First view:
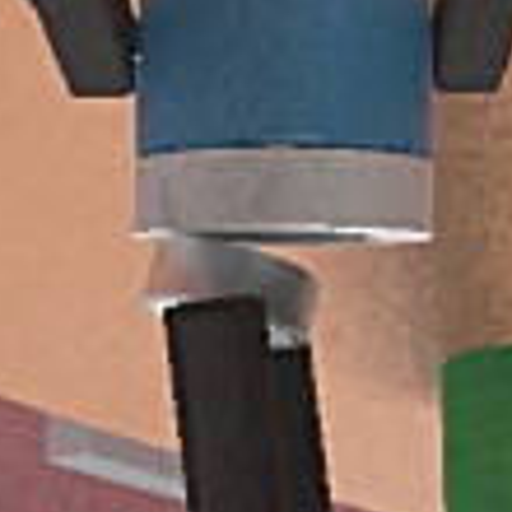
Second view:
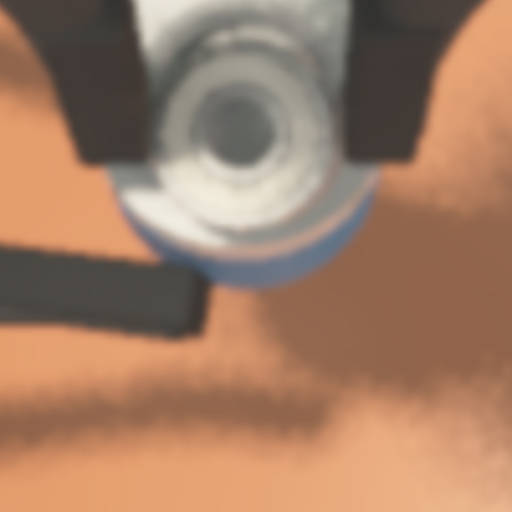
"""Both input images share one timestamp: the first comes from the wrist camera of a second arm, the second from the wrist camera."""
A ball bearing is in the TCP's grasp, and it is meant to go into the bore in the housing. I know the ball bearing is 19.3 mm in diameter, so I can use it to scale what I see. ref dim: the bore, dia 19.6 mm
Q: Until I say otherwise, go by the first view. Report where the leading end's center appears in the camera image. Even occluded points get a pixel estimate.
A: (238, 265)
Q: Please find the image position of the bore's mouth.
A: (283, 237)
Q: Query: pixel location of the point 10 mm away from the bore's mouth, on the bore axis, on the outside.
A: (283, 327)
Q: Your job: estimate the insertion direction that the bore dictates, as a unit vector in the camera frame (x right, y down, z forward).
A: [0.00, -0.99, 0.13]
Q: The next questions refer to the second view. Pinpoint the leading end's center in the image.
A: (255, 135)
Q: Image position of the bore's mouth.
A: (239, 92)
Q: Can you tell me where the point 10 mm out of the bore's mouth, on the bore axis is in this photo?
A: (237, 67)
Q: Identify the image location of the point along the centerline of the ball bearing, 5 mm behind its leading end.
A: (244, 134)
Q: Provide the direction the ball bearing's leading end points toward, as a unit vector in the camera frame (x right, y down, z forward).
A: [0.22, 0.02, 0.98]
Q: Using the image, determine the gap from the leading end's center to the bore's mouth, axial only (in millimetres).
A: 3.0 mm
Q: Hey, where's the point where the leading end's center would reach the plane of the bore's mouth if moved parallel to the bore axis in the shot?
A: (256, 142)
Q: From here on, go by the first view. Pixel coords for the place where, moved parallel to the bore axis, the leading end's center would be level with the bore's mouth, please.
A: (238, 238)
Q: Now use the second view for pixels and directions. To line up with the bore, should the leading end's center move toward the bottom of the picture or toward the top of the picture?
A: Up
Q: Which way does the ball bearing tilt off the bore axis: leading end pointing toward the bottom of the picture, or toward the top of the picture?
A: Up
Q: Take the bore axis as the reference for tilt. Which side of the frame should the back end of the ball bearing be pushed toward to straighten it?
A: Right
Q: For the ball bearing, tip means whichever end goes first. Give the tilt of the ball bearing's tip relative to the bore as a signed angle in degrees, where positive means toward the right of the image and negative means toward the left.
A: +13°
